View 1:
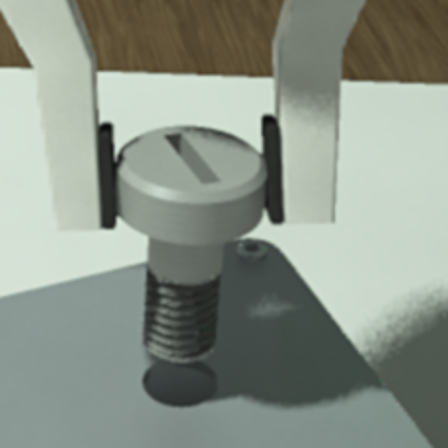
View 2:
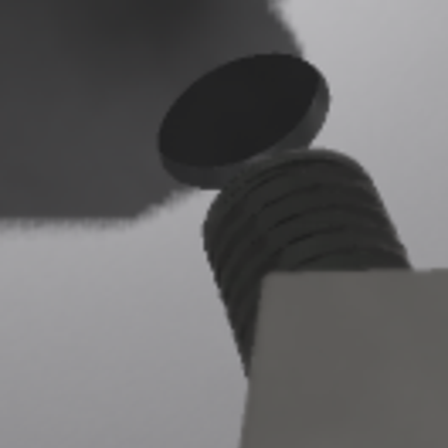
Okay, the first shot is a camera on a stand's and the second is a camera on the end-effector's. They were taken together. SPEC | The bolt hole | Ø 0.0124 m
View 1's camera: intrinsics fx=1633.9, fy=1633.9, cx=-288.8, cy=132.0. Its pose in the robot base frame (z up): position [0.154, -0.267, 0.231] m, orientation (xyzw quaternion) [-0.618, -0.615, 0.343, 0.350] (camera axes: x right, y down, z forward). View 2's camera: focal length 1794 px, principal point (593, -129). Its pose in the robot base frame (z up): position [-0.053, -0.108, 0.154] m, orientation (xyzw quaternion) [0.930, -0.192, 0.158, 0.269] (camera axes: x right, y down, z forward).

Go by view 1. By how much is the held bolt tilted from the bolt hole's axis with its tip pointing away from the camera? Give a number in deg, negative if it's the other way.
-5
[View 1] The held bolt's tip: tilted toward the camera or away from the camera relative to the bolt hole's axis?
Toward
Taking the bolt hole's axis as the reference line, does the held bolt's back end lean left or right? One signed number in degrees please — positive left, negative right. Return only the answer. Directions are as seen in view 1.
-5
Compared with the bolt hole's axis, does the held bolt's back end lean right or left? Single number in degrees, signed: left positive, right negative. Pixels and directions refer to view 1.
-5
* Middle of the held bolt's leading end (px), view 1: (178, 341)
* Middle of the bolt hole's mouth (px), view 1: (180, 381)
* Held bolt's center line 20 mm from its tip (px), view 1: (185, 240)
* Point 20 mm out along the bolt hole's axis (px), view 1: (176, 290)
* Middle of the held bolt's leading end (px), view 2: (289, 213)
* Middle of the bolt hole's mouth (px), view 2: (245, 123)
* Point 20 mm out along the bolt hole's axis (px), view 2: (354, 339)
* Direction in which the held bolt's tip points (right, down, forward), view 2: [-0.39, -0.52, 0.76]
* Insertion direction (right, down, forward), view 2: [-0.46, -0.57, 0.68]
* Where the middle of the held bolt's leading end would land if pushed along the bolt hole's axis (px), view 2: (244, 123)
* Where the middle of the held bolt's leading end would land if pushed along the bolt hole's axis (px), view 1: (180, 381)
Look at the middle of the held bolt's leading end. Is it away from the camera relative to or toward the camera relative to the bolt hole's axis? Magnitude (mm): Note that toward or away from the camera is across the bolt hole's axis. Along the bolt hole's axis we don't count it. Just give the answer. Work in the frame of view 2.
0 mm
